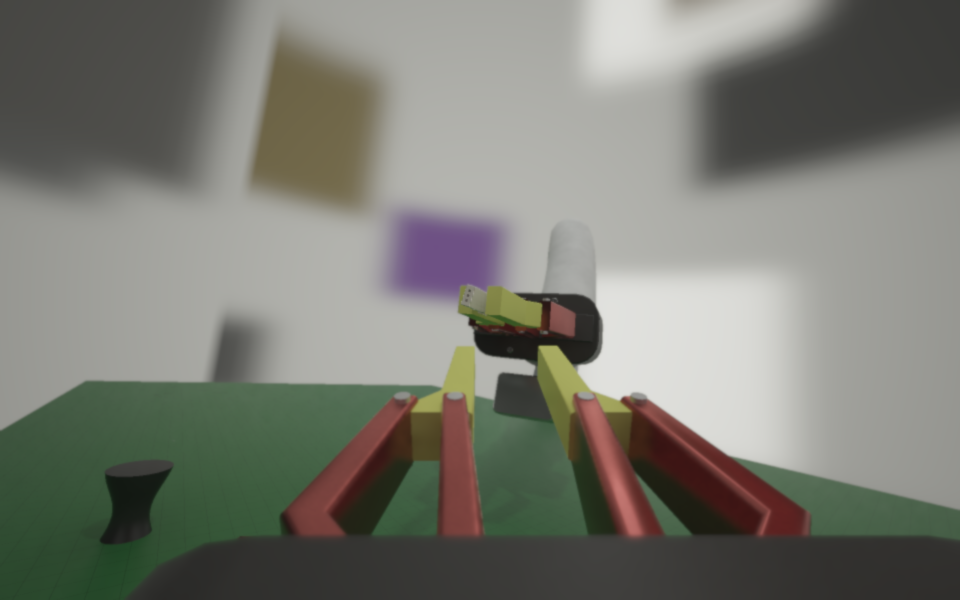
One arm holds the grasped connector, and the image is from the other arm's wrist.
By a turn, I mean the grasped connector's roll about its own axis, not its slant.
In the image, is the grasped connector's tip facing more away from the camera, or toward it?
toward
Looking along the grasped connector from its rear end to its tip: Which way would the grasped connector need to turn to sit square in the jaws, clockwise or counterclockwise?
clockwise
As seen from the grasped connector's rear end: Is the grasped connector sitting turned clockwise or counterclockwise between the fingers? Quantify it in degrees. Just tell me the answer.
13.6° counterclockwise
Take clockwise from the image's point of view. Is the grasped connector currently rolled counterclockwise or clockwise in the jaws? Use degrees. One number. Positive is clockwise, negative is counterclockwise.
13.6
